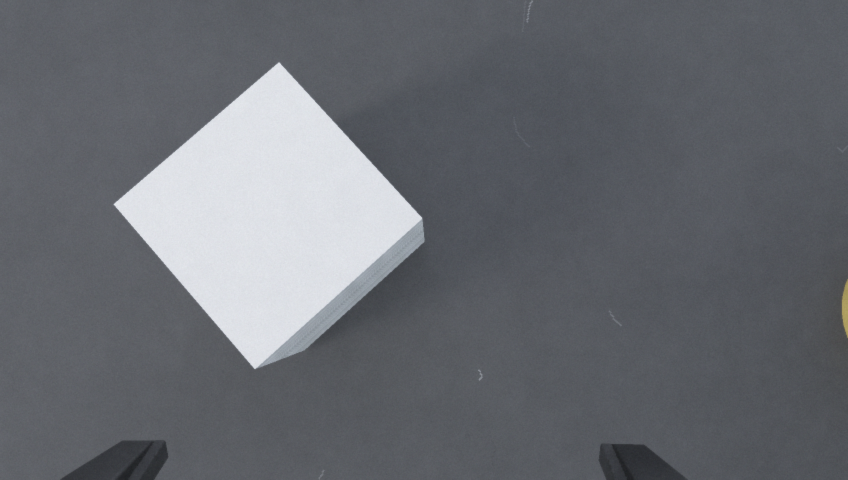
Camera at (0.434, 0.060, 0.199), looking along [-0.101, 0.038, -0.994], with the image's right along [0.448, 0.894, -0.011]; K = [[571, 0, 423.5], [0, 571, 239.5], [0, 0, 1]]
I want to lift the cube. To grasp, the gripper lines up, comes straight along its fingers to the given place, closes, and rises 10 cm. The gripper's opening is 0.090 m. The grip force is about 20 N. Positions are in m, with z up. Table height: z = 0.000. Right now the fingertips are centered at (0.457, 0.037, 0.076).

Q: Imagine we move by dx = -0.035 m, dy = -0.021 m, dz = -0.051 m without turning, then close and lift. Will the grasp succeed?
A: No

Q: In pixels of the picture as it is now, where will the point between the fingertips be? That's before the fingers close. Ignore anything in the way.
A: (281, 330)

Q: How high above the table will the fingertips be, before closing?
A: 0.025 m

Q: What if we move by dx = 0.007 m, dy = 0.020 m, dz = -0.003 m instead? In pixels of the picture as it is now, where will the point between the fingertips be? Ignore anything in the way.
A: (483, 433)

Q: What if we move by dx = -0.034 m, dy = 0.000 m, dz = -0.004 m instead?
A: (316, 304)
